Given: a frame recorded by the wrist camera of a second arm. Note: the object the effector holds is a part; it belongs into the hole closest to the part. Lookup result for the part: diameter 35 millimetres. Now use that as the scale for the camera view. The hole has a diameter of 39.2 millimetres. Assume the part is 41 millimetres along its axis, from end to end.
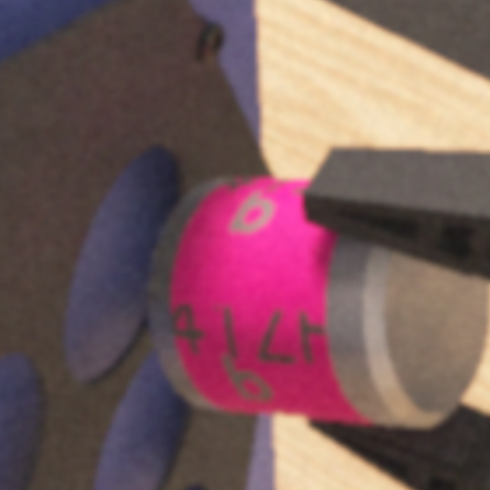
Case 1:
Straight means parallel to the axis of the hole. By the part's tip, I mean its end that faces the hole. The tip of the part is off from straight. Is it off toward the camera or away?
away

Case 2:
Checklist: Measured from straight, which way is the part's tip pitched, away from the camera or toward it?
The tip is pitched 19° away from the camera.

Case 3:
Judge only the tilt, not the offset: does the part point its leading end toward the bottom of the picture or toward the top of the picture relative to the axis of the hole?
Down

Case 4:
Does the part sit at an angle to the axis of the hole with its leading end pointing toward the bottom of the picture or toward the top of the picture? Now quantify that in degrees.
13 degrees down
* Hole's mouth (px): (128, 264)
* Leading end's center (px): (209, 292)
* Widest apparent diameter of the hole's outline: 252 px
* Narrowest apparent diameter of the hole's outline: 92 px
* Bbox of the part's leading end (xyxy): [147, 192, 267, 393]
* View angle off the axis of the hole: 69 degrees
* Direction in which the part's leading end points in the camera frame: [-0.84, 0.02, 0.54]
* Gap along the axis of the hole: 14.1 mm
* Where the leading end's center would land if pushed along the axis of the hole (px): (129, 264)
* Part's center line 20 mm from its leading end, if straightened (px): (328, 333)
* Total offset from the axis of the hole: 0.2 mm
